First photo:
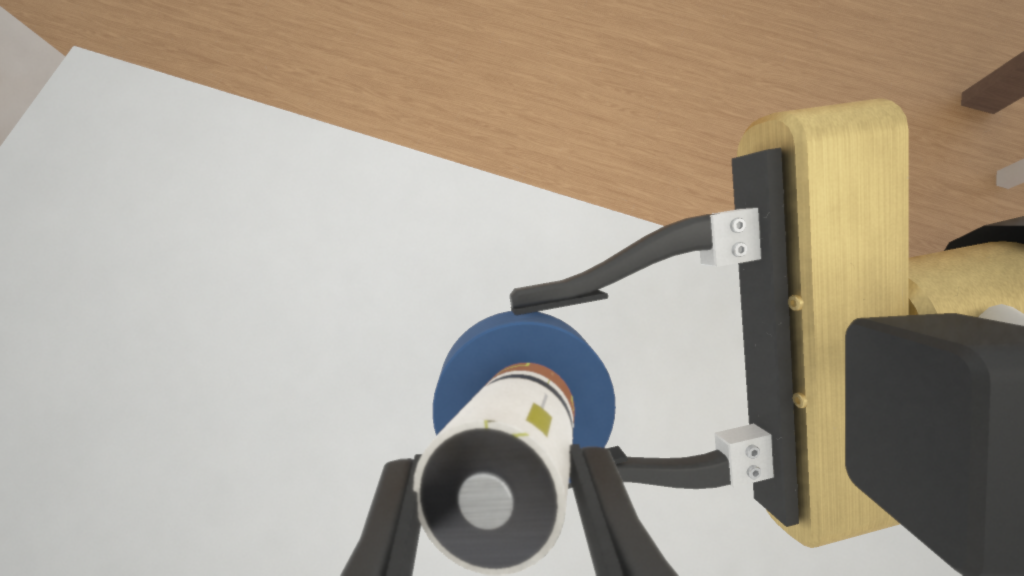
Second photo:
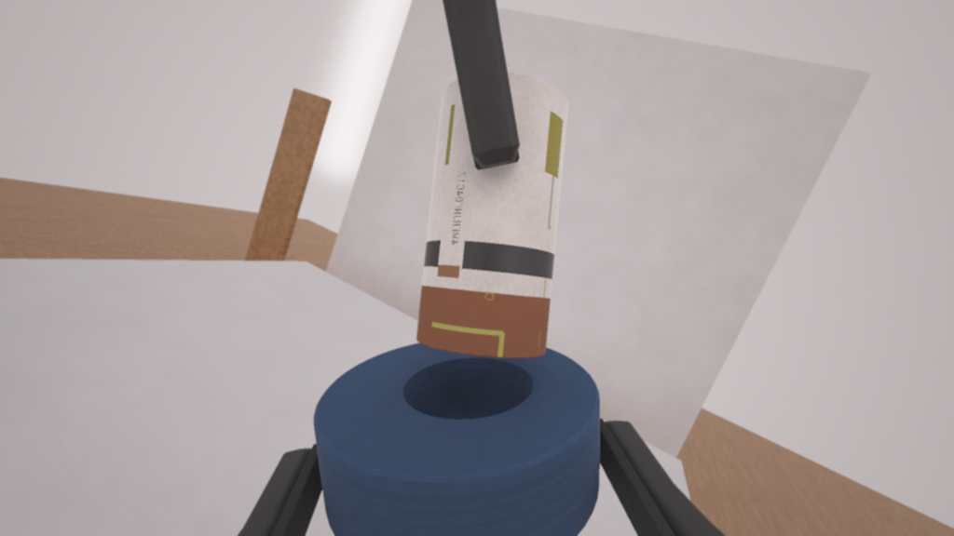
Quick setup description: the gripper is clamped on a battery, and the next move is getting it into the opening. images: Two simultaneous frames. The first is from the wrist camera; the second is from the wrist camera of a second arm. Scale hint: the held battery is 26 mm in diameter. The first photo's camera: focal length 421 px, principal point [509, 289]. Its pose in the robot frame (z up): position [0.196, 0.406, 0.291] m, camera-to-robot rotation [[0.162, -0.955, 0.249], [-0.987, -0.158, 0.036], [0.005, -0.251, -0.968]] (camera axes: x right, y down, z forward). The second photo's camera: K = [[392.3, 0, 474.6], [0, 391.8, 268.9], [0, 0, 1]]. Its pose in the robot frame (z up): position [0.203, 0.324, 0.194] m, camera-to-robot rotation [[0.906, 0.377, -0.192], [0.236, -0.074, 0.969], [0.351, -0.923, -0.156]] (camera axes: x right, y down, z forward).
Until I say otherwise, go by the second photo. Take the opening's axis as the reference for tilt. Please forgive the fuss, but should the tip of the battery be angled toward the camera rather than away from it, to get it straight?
No
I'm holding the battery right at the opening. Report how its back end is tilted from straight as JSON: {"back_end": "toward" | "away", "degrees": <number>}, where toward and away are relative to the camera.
{"back_end": "away", "degrees": 12.5}
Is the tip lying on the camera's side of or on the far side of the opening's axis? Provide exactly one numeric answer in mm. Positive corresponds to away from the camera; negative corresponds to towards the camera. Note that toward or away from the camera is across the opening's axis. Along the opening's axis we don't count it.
-0.1
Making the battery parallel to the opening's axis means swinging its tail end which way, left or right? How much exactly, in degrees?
Left, 9.0°
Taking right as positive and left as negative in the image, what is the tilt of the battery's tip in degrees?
-9.0°
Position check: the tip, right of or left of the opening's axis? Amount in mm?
Right, 2.9 mm
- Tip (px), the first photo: [527, 408]
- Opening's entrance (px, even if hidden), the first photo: [525, 406]
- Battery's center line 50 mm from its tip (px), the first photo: [486, 498]
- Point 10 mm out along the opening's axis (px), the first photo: [529, 421]
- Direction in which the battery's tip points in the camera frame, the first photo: [0.18, -0.02, 0.98]
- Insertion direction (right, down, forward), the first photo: [-0.05, -0.15, 0.99]
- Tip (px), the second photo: [480, 346]
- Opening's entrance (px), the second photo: [468, 383]
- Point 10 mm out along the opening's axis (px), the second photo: [465, 337]
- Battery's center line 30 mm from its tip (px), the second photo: [495, 199]
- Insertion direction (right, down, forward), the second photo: [0.05, 0.98, 0.18]
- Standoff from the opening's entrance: 8.0 mm
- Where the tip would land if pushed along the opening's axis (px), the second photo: [482, 383]
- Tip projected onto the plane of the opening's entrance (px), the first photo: [525, 396]
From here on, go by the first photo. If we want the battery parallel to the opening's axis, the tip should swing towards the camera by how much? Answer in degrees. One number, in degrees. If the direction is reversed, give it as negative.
10.4
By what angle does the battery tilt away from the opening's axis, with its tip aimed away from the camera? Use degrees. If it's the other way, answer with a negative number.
10.4
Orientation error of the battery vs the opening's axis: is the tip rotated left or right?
Right
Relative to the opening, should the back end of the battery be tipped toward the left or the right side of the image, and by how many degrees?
Toward the right side, 11.4 degrees
